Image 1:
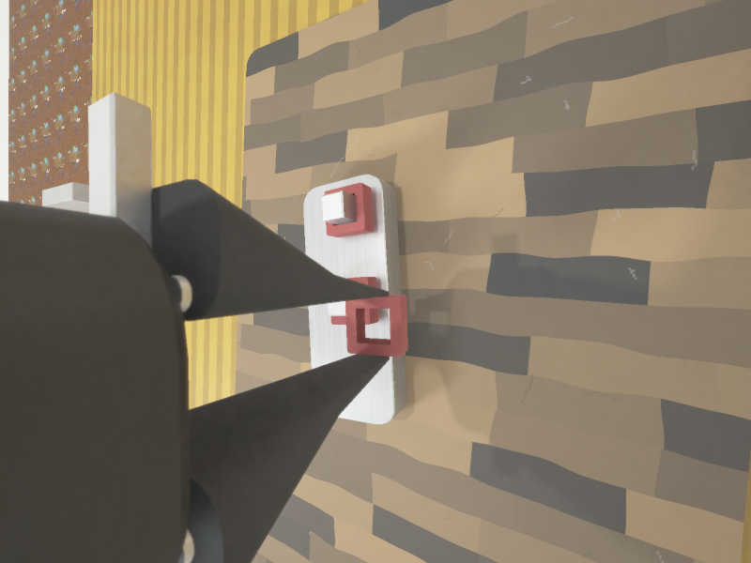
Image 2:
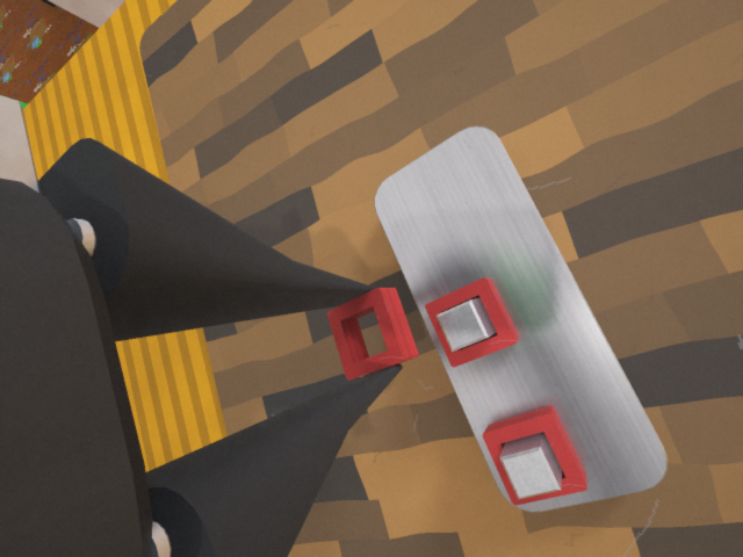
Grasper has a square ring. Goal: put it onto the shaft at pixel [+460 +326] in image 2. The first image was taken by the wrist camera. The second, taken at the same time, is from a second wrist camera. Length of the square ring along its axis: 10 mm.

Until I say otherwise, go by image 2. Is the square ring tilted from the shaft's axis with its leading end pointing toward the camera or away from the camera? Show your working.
Leading end at (379, 332)
10 mm back along its center line: (362, 335)
If it were straight, that would be at (366, 335)
The difference has a component of 4.0 px away from the camera
At about 2.69 px/mm, that's 4.0 / 2.69 = 1.5 mm
Its back end leans asin(1.5 / 10) = 9° that way, so its leading end points toward the camera
Answer: toward
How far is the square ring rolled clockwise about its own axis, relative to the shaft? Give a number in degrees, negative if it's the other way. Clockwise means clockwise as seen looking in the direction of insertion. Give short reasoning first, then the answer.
Across its leading end, its midline runs from (368, 299) to (390, 366)
Matched to the shaft, that would run from (367, 299) to (392, 365)
So it's rolled about 3° clockwise
Answer: 3
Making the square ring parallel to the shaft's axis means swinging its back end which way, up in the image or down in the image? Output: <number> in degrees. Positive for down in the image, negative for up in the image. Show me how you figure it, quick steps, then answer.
Leading end at (379, 332)
10 mm back along its center line: (362, 335)
If it were straight, that would be at (366, 335)
The difference has a component of 1.7 px up in the image
At about 3.08 px/mm, that's 1.7 / 3.08 = 0.6 mm
Its back end leans asin(0.6 / 10) = 3° that way, so its leading end points down in the image
Answer: 3
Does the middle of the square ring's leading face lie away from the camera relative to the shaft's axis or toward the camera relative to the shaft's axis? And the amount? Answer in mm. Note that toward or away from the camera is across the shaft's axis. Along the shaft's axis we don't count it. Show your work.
Image 2: leading end at (379, 332), shaft at (460, 326)
Image 1: leading end at (380, 321), shaft at (336, 302)
Let g be the gap along the axis, d the offset away from image 2's camera, and s the offset downward in image 2
s ≈ -6.4 mm
In image 2 it looks 26.4 mm out along the axis: 0.26 g + 0.96 d + 0.09 s = 26.4
In image 1 it looks -18.4 mm out along the axis: 0.59 g - 0.8 d - 0.13 s = -18.4
Solving: g = 4.0 mm, d = 27.0 mm
Answer: away, 27.0 mm
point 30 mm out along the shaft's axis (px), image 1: (293, 307)
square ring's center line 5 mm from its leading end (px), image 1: (376, 324)
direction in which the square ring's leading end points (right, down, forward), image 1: [0.35, -0.07, 0.93]
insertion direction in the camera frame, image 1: [0.49, -0.01, 0.87]
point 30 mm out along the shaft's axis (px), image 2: (432, 338)
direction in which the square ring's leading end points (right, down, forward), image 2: [0.58, 0.01, 0.81]
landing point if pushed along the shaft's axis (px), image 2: (384, 330)
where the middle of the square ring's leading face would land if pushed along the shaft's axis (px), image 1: (384, 320)
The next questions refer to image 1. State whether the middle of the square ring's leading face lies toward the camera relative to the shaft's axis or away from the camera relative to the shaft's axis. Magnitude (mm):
toward, 24.9 mm
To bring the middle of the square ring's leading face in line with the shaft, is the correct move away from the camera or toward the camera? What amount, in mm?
away, 24.9 mm
